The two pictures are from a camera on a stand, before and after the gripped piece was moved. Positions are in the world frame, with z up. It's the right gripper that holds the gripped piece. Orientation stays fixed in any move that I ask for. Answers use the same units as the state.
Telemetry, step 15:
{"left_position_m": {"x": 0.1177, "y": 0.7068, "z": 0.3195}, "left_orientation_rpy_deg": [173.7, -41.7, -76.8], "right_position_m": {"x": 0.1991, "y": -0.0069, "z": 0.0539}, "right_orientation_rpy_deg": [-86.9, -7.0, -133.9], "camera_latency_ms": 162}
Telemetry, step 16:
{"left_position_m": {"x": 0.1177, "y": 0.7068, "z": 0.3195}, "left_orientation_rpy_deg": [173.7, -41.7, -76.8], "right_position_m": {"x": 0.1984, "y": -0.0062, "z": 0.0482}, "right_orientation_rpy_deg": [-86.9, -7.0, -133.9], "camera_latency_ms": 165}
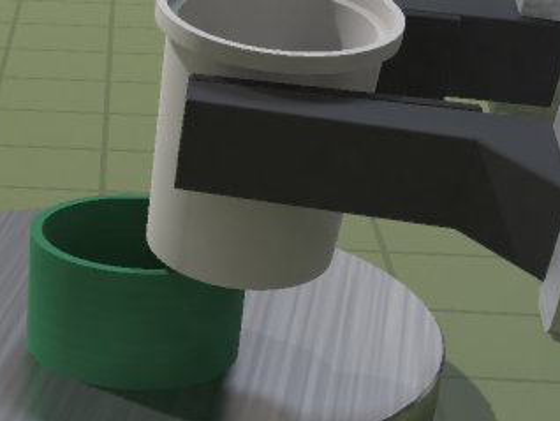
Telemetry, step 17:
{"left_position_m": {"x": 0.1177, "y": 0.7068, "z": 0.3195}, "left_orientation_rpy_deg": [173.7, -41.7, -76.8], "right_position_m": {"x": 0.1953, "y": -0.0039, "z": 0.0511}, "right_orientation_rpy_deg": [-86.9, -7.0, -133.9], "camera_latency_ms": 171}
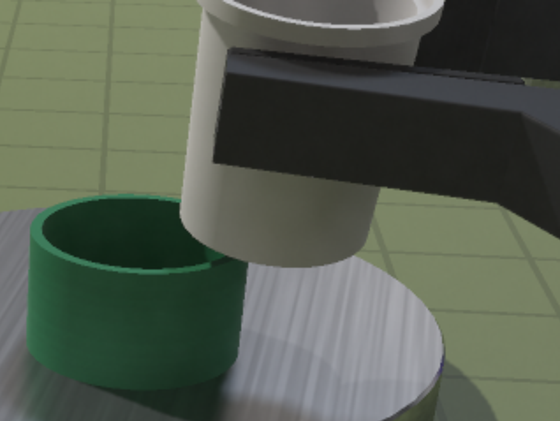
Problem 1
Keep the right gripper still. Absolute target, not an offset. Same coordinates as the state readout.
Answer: {"x": 0.1953, "y": -0.0039, "z": 0.0511}
